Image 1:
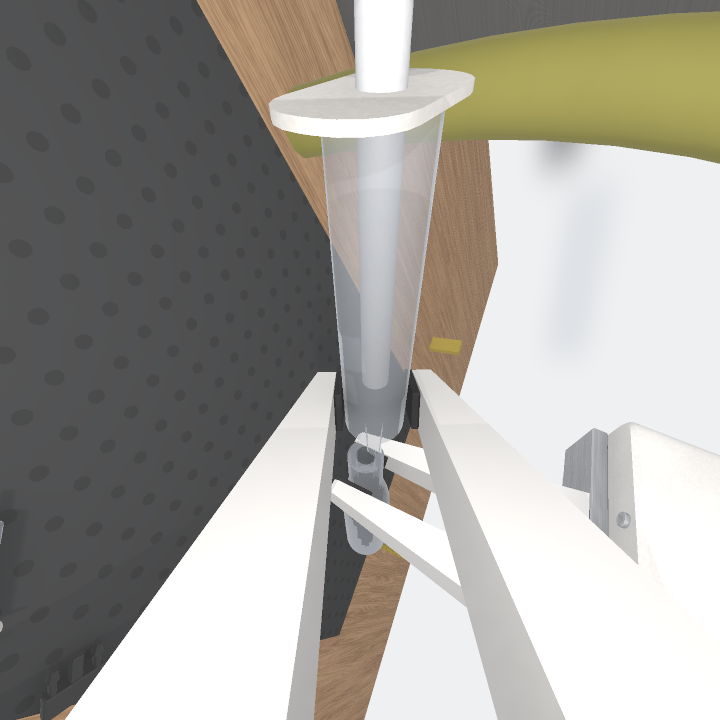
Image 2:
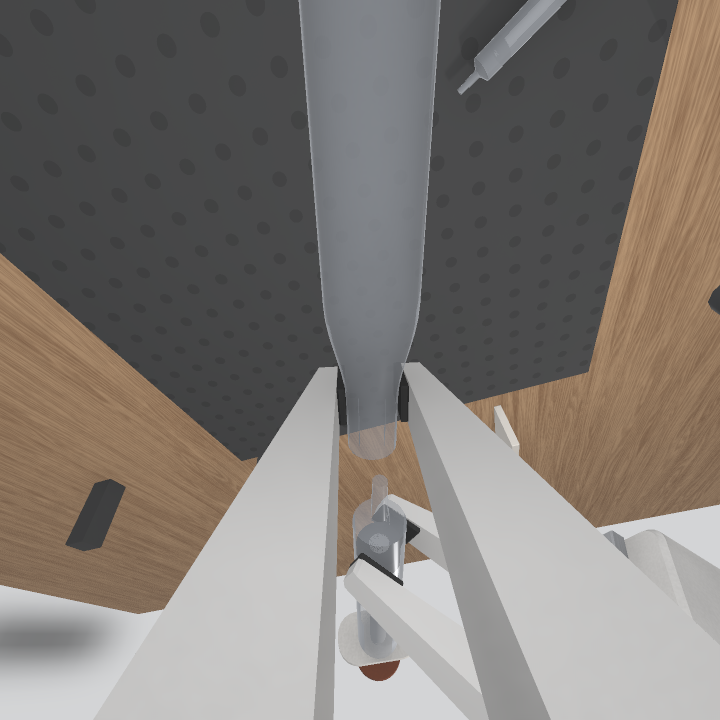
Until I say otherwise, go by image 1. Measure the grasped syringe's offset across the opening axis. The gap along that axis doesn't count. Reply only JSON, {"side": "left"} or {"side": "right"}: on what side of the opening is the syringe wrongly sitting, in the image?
{"side": "right"}

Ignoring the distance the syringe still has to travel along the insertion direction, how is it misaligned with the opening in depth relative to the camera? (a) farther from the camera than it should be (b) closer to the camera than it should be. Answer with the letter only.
b

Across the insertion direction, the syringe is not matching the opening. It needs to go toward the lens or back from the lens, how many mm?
Back from the lens, 3.2 mm.
